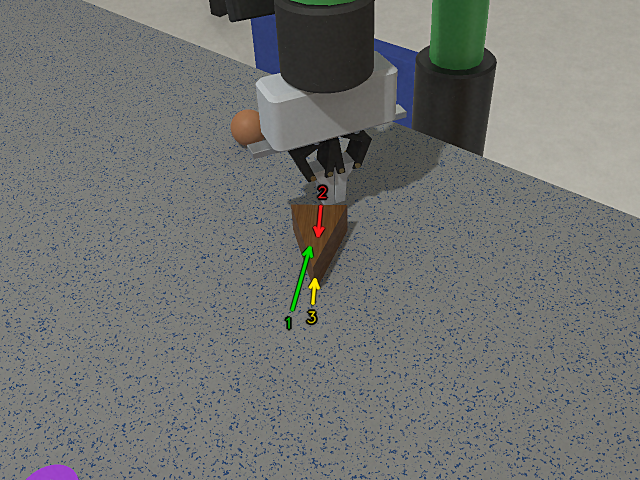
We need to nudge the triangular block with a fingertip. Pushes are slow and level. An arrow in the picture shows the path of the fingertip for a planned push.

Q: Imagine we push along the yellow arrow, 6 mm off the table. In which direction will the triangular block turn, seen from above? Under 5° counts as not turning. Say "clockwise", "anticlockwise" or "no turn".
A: no turn
